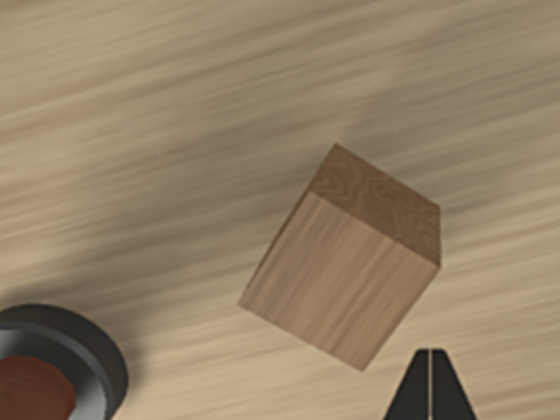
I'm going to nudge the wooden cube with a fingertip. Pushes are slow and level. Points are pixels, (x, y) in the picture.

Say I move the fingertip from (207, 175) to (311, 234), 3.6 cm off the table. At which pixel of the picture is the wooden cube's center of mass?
(348, 250)

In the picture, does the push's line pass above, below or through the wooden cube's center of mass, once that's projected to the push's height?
Through it

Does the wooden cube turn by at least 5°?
No.
